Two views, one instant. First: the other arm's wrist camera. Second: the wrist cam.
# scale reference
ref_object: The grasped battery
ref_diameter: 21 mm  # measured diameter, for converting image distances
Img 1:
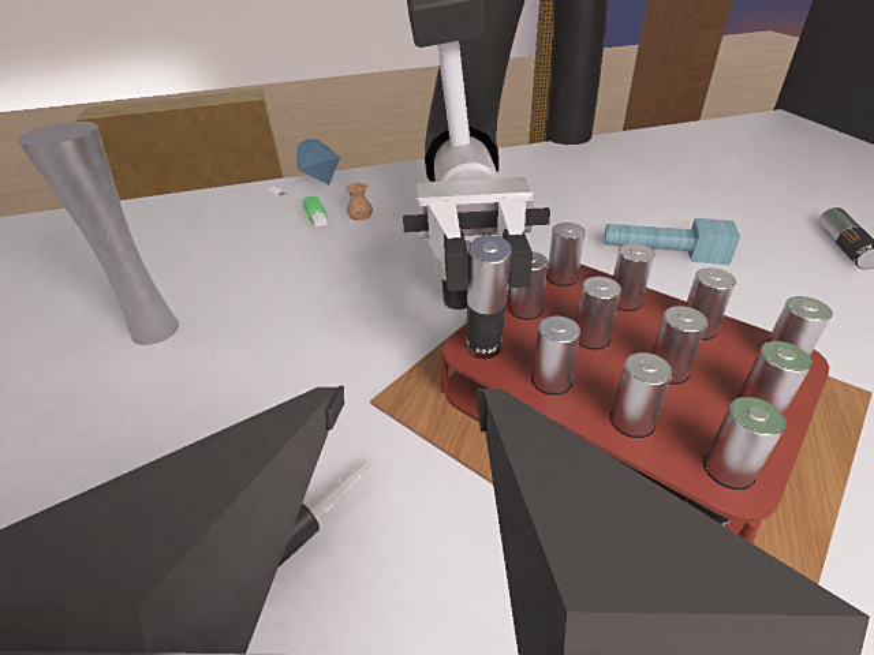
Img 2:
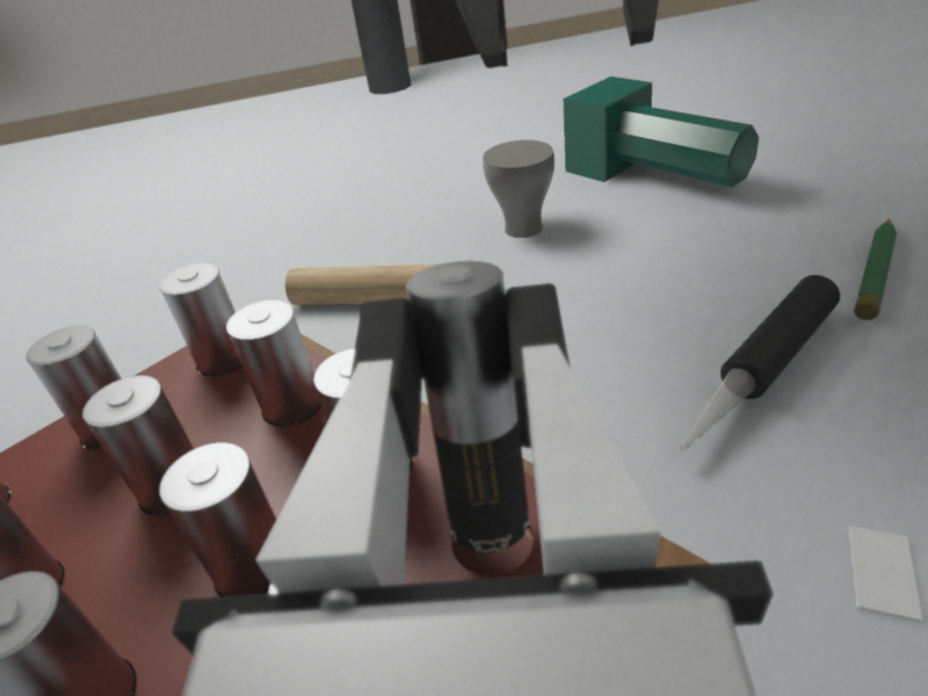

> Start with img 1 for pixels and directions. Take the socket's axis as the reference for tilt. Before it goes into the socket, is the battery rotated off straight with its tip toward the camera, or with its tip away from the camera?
It's rotated with its tip away from the camera.
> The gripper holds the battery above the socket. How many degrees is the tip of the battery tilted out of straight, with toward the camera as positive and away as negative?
-10°
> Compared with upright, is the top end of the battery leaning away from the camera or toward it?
toward
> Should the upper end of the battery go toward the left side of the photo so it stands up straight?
Yes
